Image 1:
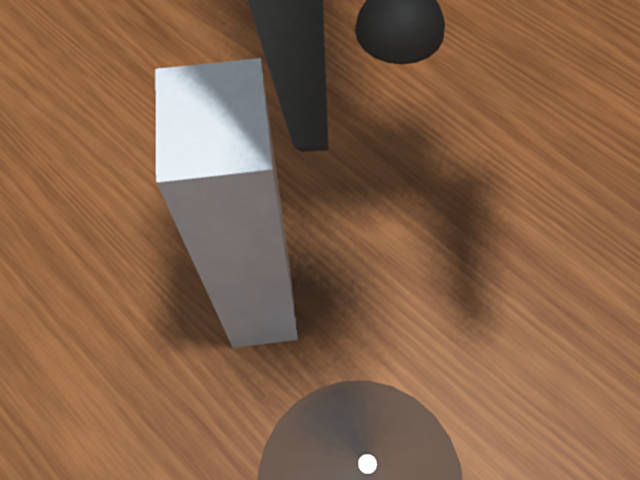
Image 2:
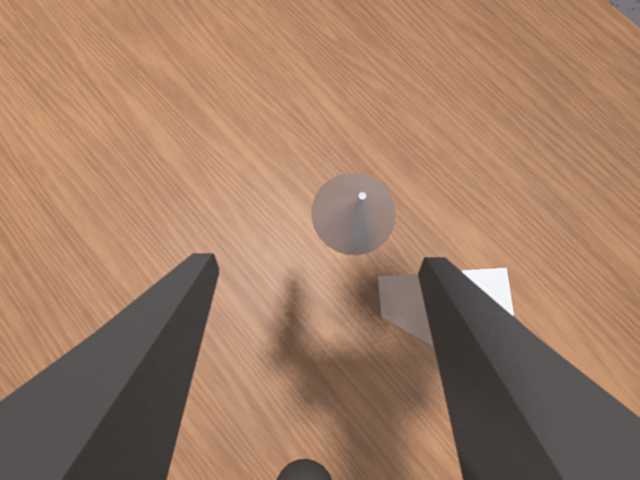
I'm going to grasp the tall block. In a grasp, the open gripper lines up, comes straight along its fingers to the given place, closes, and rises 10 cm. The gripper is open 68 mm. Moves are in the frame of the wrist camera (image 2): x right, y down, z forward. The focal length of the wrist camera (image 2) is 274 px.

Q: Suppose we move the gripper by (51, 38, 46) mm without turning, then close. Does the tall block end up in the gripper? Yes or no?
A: Yes

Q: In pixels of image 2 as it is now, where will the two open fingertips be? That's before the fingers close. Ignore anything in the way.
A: (352, 329) and (488, 332)

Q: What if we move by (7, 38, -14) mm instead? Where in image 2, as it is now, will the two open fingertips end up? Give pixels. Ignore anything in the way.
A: (223, 398) and (462, 402)

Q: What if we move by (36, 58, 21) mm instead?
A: (325, 398) and (490, 401)
